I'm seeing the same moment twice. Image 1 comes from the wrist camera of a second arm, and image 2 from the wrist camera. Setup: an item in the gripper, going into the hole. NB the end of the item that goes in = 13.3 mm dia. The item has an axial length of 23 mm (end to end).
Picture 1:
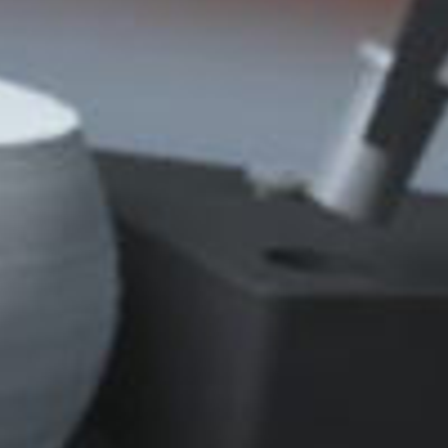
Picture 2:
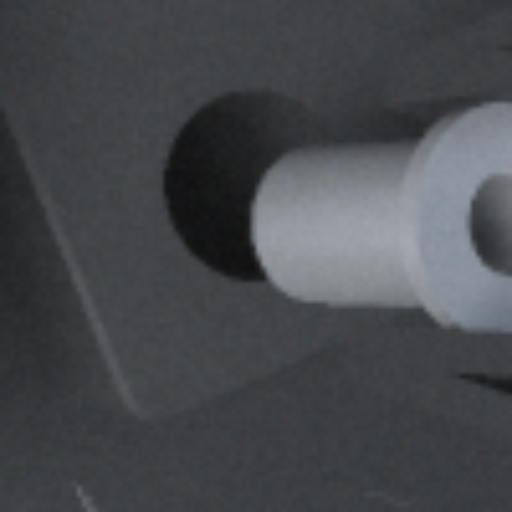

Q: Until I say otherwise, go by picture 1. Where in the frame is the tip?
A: x=348, y=209
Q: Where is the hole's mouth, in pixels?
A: x=320, y=262
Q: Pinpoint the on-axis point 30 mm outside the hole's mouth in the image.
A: x=352, y=64
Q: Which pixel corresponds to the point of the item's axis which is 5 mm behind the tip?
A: x=363, y=178
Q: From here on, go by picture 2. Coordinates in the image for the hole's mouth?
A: x=257, y=185
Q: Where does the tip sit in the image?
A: x=316, y=224
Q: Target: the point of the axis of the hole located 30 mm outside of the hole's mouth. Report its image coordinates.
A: x=388, y=168
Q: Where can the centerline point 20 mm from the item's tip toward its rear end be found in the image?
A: x=476, y=223
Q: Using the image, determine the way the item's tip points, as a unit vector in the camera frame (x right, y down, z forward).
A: [-0.50, -0.12, 0.86]
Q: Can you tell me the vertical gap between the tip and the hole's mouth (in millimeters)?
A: 9.0 mm
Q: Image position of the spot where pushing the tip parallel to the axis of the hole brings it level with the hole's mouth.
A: x=281, y=226
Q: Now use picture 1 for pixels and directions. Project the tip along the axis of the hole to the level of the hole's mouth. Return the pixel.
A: x=338, y=269
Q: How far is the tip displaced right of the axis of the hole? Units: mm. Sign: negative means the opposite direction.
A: 2.8
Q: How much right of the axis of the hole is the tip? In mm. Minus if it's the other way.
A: 2.8
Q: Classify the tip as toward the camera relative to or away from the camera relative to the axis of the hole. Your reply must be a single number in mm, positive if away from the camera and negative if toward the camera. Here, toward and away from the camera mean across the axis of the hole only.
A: -3.1
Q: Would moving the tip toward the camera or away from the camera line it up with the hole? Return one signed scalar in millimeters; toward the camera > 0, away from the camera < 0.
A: -3.1
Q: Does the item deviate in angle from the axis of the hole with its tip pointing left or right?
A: Left
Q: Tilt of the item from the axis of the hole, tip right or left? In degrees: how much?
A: Left, 16.8°
